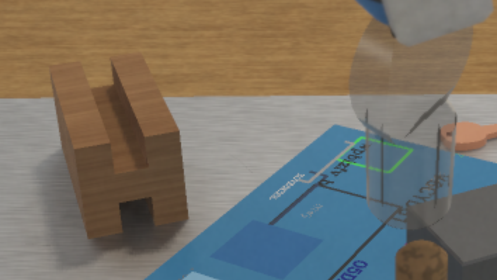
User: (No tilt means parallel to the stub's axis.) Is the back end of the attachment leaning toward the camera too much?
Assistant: Yes
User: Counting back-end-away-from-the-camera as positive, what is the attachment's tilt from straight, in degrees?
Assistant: -17 degrees
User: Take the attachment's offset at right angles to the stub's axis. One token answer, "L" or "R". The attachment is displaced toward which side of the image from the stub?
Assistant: L
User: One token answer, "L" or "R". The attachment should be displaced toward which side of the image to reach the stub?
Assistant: R
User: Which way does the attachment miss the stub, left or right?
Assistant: left
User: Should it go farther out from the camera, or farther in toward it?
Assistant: Farther in toward the camera, 3 mm.
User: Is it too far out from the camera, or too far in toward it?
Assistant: Too far out from the camera, 3 mm.
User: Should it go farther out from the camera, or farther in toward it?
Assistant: Farther in toward the camera, 3 mm.
